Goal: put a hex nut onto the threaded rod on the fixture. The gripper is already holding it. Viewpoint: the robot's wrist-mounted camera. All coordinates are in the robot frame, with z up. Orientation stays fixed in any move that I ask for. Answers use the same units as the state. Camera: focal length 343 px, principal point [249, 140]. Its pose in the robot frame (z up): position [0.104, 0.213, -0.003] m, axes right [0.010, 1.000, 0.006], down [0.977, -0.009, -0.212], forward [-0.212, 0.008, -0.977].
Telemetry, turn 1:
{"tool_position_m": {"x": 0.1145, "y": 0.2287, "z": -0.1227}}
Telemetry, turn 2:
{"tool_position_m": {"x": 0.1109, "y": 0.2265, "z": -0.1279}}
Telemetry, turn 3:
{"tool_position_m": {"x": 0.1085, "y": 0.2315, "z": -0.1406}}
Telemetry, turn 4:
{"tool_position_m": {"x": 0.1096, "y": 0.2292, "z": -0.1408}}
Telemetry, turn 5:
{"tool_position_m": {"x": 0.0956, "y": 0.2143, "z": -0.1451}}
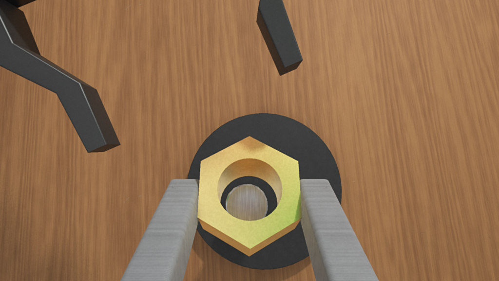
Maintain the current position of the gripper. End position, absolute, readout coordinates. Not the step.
{"x": 0.0956, "y": 0.2143, "z": -0.1451}

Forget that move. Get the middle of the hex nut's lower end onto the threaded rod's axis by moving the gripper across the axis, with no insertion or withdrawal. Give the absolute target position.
{"x": 0.0955, "y": 0.2133, "z": -0.1451}

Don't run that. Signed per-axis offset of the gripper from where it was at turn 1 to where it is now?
{"x": -0.0189, "y": -0.0144, "z": -0.0224}
